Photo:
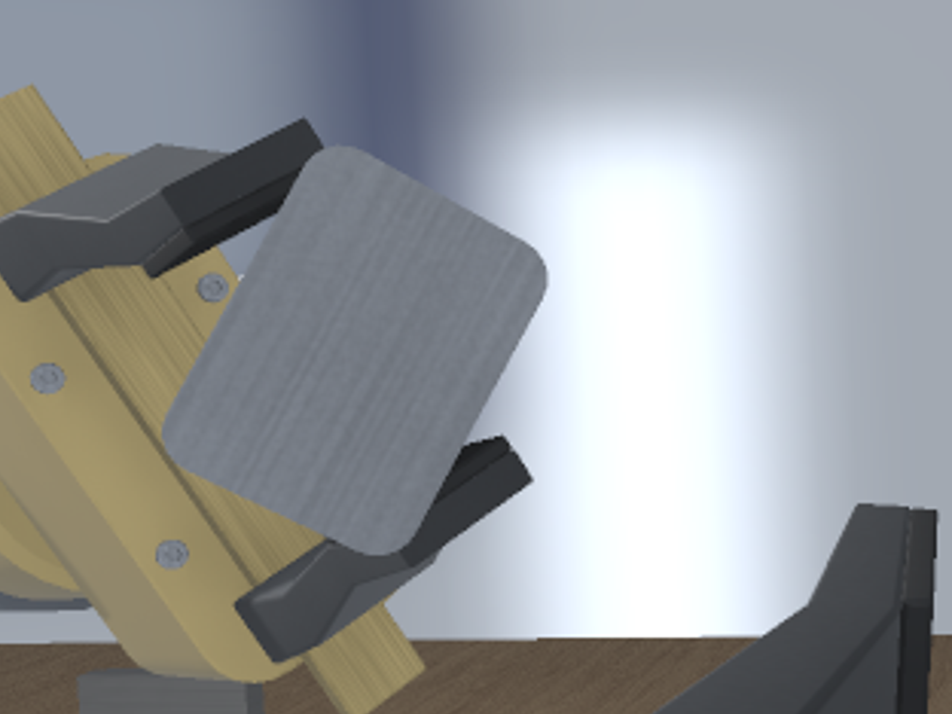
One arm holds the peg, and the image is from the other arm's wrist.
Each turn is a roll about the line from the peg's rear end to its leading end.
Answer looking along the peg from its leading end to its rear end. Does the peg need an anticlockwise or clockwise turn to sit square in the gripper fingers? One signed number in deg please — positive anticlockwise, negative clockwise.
-30
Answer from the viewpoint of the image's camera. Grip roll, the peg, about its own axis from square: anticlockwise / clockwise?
Anticlockwise
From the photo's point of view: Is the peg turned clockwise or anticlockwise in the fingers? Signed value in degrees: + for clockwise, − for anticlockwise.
-30
